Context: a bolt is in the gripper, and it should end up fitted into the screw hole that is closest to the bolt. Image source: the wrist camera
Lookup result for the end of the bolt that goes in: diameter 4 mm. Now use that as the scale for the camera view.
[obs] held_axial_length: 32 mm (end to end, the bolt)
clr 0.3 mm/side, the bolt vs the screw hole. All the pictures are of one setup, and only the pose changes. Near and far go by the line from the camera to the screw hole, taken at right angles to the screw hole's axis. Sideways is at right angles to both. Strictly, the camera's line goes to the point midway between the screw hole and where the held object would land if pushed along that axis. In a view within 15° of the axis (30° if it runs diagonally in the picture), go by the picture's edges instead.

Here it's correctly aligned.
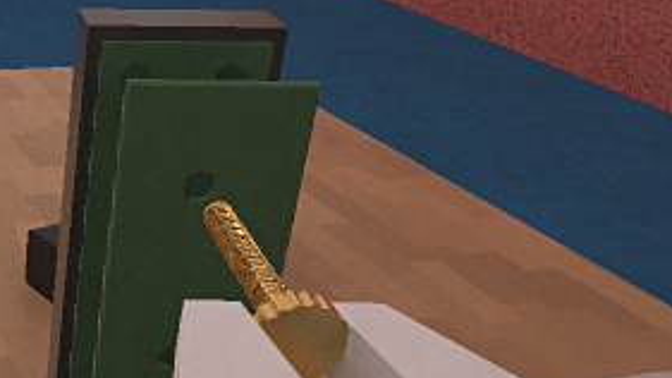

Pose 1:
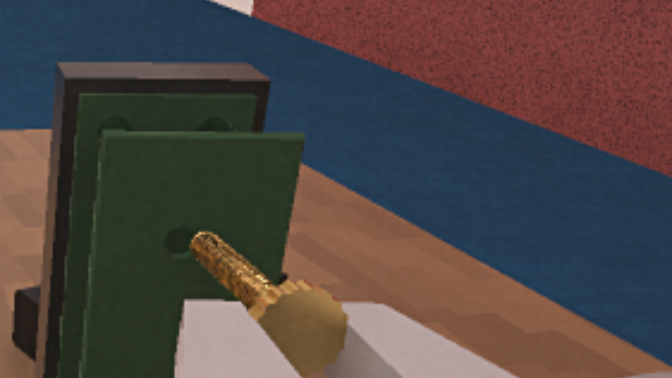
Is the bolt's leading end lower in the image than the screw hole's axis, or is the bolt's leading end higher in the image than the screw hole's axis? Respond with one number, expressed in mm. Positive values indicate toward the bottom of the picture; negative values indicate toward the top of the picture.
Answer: 0.1
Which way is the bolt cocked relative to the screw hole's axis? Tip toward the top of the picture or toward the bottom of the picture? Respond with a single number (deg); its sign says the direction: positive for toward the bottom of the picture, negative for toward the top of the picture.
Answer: 6
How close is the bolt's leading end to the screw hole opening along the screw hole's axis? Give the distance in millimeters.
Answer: 0.6 mm

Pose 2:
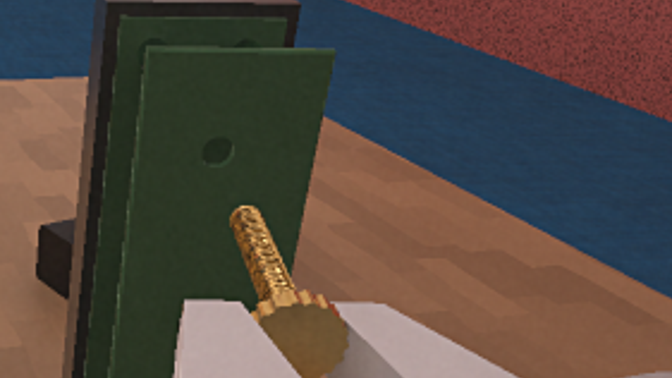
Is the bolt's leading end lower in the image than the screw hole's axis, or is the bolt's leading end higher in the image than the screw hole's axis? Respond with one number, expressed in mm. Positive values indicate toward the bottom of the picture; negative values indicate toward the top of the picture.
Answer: 3.7
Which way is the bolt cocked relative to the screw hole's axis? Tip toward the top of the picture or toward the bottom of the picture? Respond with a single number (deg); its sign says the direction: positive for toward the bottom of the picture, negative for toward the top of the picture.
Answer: 0
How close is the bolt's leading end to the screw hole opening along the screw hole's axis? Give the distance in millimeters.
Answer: 15.3 mm

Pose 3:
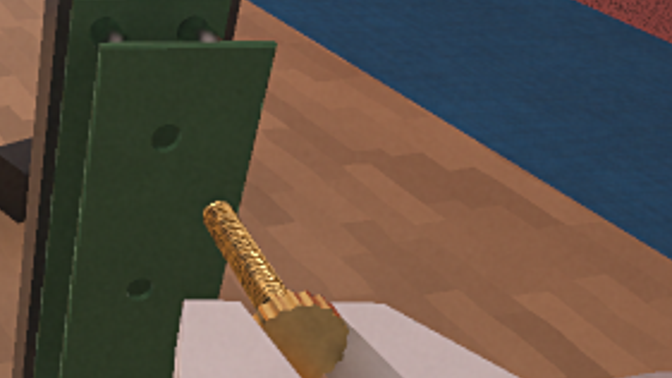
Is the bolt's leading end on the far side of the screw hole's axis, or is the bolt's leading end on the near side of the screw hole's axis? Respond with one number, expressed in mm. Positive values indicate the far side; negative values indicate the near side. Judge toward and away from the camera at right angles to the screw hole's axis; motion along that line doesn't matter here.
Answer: -1.0
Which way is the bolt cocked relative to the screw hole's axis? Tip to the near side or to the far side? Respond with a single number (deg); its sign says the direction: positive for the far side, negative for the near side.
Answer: 8
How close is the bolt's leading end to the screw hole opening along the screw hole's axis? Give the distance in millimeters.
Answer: 24.2 mm

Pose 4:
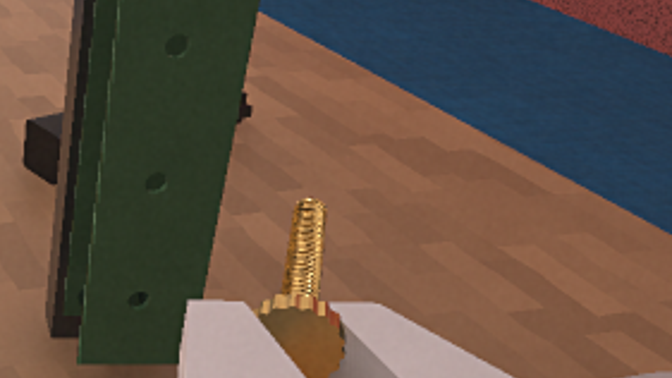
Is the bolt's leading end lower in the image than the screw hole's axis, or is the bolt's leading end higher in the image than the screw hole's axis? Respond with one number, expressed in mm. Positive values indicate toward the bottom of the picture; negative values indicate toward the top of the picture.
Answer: 0.0
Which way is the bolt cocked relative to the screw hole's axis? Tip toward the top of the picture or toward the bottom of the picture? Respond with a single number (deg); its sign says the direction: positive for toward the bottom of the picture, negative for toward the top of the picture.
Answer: 0
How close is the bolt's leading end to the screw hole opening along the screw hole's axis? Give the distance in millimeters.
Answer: 66.0 mm
